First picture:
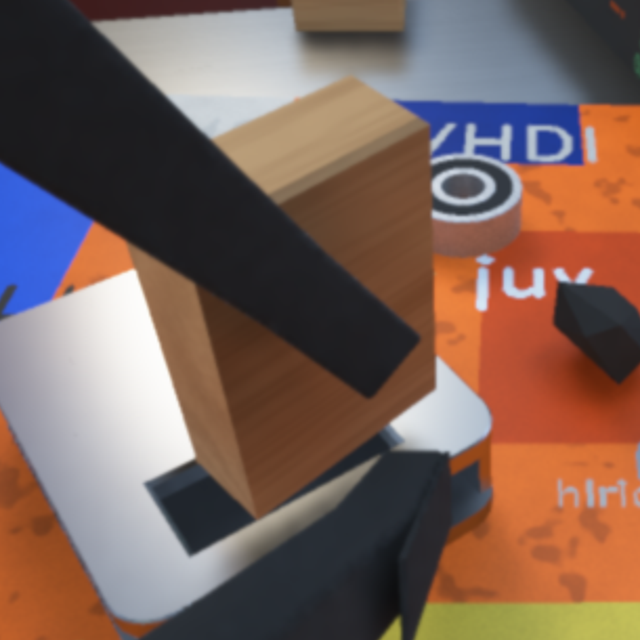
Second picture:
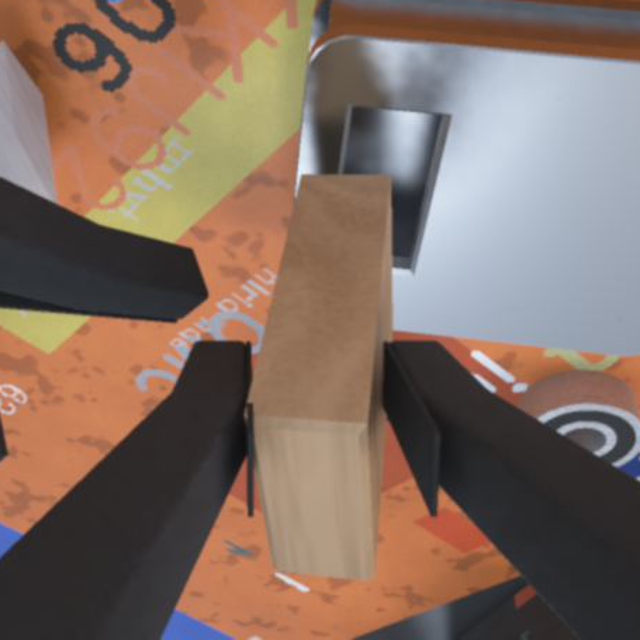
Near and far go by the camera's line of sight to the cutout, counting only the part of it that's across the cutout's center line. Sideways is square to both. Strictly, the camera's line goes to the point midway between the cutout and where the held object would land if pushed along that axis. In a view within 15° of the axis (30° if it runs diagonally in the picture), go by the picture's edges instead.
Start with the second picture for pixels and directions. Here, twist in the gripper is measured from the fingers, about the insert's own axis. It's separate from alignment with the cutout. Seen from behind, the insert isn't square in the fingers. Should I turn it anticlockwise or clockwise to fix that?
clockwise

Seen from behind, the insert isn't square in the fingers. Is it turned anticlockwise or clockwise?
anticlockwise

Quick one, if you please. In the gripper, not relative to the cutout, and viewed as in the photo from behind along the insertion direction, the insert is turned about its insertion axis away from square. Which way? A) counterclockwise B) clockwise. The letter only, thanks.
A

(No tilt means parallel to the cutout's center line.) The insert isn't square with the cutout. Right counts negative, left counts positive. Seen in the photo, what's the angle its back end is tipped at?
4°

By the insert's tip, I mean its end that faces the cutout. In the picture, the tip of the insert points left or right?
right

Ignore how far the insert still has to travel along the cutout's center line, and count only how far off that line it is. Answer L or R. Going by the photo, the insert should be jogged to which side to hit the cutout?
R

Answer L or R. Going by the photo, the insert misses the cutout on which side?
L

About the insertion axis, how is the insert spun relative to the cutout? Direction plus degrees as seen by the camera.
CCW 9°

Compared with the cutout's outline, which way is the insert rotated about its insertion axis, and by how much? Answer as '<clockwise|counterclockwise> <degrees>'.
counterclockwise 9

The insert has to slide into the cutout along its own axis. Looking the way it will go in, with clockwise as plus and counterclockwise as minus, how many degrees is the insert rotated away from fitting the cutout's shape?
-9°

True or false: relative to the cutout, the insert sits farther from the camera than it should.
True
